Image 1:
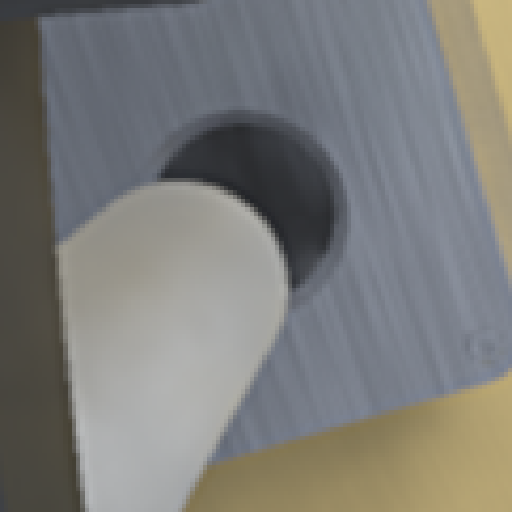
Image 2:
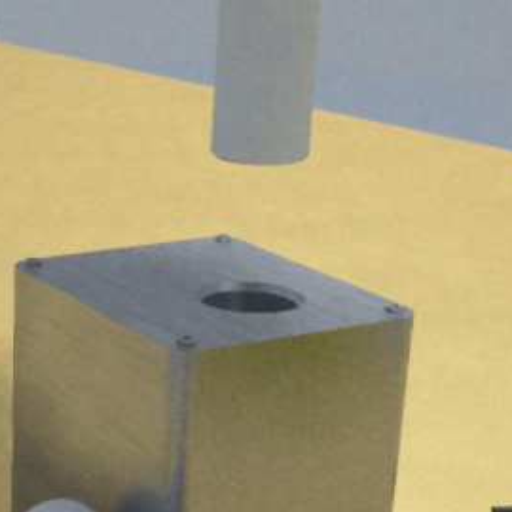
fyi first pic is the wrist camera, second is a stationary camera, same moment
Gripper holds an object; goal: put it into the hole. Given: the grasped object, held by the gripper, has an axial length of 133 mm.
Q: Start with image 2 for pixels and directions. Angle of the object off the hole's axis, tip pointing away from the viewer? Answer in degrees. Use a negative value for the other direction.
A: 0
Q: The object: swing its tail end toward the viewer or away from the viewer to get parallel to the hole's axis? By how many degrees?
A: 0°
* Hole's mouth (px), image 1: [239, 218]
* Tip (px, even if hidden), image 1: [179, 287]
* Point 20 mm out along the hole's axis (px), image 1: [208, 254]
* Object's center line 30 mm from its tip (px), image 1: [110, 370]
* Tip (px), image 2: [259, 156]
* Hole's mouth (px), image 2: [249, 296]
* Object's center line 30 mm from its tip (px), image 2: [267, 32]
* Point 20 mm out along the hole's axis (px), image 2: [254, 219]
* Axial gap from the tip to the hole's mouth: 35.9 mm
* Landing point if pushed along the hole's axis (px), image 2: [249, 296]
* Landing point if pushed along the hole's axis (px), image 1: [239, 218]
